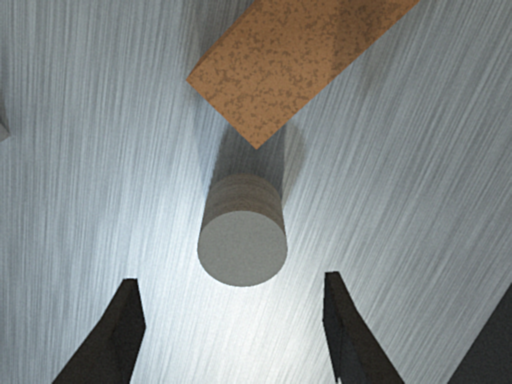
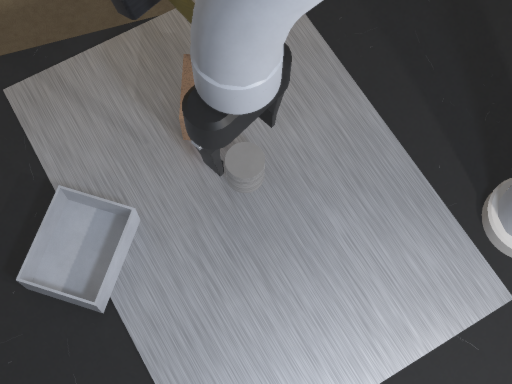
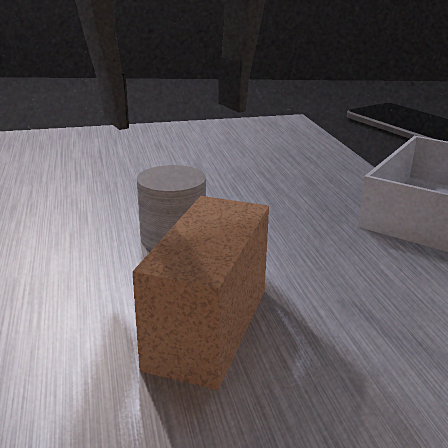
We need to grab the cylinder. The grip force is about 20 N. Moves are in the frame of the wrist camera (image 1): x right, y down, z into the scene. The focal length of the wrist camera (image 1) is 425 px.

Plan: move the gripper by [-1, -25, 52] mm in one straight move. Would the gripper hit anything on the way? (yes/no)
no

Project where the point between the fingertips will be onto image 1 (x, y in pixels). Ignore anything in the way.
[236, 223]

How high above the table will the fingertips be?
24 mm

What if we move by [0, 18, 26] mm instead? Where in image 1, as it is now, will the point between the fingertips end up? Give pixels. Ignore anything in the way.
[236, 326]

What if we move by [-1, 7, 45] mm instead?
[236, 290]

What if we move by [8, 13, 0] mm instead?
[254, 334]

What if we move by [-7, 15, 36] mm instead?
[222, 312]

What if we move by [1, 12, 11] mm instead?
[237, 324]

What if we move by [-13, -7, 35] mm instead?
[209, 266]

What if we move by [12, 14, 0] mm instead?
[265, 338]

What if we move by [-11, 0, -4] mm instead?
[201, 303]
